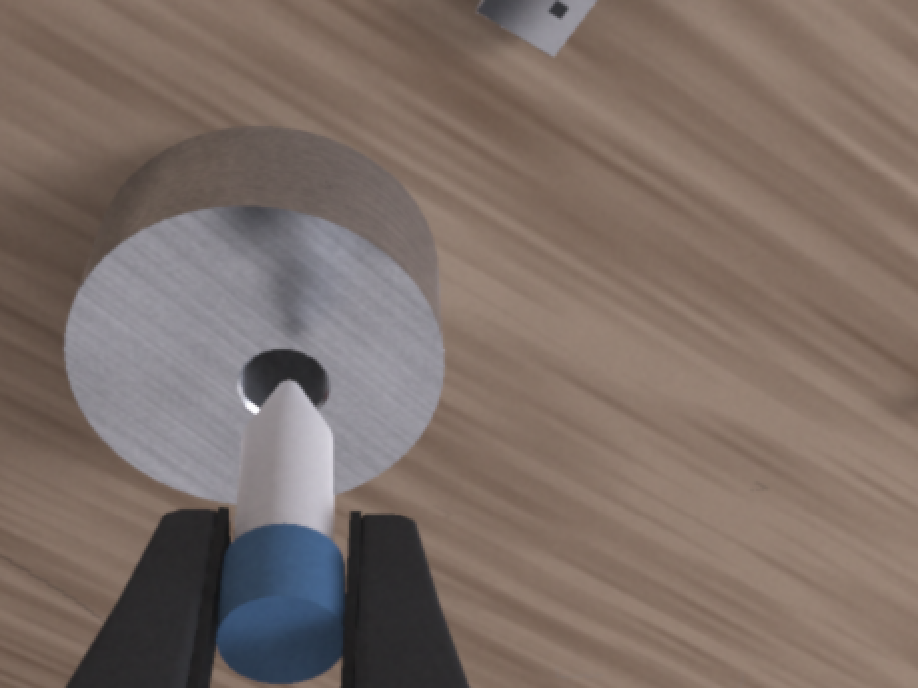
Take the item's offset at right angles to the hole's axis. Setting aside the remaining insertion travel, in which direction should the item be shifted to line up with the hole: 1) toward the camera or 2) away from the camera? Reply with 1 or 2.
2
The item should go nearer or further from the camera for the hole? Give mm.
Further, 5 mm.
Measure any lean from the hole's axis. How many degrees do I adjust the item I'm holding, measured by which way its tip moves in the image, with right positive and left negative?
3°
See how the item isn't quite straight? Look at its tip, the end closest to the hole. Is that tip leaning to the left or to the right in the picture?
Left
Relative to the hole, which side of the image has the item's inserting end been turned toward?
Left
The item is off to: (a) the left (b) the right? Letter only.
b
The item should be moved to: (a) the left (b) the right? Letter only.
a
